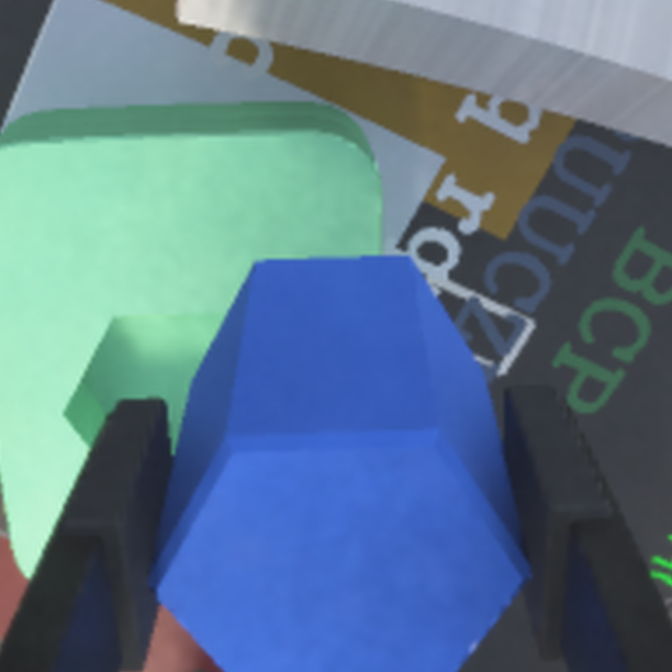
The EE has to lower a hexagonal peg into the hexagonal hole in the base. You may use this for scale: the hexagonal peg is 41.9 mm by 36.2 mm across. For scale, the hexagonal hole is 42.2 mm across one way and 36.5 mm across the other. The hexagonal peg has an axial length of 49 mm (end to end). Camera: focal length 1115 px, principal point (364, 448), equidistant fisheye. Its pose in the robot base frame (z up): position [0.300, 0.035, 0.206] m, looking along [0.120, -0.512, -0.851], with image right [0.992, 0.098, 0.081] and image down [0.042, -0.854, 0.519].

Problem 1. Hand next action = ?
Swing the hexagonal peg's back end 3.2 degrees right, pivoting on its leading end. Turn it 2.6 degrees clockwise, as seen from its back end. Move the hexagonal peg 24.0 mm left and 21.0 mm away from the camera. Then push it straight in.
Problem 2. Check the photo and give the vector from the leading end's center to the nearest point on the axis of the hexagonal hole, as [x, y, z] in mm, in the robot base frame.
[-23.1, -21.9, 0.0]
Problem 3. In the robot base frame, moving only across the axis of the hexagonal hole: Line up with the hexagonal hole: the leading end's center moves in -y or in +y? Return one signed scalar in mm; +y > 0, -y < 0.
-21.9
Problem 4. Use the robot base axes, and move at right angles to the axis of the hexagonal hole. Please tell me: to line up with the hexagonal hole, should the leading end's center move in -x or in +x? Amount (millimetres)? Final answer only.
-x, 23.1 mm
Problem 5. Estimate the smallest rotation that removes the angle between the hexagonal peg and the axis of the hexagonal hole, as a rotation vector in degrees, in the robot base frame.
[0, 3, 0]
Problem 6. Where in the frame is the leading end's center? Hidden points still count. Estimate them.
(337, 372)
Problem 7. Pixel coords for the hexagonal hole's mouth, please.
(183, 411)
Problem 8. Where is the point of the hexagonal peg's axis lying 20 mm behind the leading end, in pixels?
(337, 443)
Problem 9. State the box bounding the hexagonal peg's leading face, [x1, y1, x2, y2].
[208, 260, 464, 473]
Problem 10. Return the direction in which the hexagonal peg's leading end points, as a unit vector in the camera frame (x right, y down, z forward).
[-0.03, -0.52, 0.86]
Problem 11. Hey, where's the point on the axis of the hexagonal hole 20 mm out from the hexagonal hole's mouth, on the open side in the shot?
(175, 474)
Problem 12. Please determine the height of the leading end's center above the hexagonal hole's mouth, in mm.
25.3 mm
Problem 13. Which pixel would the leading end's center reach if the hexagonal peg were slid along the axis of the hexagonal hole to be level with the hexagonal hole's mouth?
(327, 301)
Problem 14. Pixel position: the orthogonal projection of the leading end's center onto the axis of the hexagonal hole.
(173, 493)
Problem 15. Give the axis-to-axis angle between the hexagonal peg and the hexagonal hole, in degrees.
3.2 degrees
